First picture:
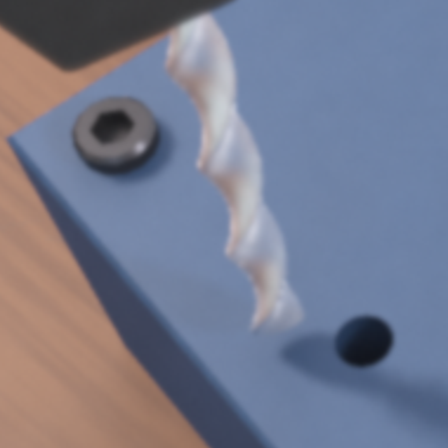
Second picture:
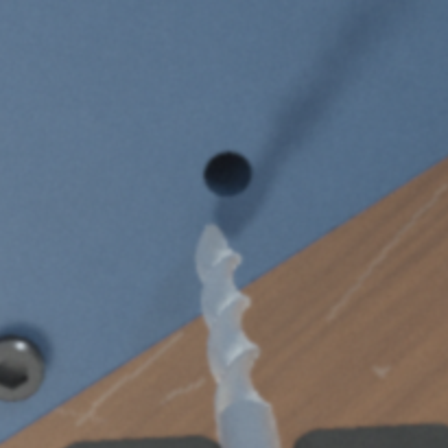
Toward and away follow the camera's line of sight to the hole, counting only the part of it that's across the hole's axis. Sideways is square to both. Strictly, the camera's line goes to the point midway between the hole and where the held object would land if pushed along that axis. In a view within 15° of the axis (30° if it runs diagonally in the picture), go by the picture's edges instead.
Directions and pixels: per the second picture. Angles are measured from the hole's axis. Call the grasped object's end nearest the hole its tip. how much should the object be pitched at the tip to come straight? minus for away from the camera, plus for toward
+3.4°
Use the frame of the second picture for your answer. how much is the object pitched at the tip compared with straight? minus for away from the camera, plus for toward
-3.4°
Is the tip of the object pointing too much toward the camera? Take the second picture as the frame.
No
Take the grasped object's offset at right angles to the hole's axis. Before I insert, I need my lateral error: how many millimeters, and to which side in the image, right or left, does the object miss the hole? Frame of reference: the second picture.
2.3 mm, left
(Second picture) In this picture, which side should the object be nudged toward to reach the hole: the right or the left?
It should be nudged toward the right.
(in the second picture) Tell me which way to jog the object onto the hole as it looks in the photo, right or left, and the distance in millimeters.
Right, 2.3 millimeters
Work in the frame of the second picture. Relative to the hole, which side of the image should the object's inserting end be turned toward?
Left
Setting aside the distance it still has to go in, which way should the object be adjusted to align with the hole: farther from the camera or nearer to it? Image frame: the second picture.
Nearer
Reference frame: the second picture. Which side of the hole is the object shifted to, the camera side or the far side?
The far side, 4.6 mm.
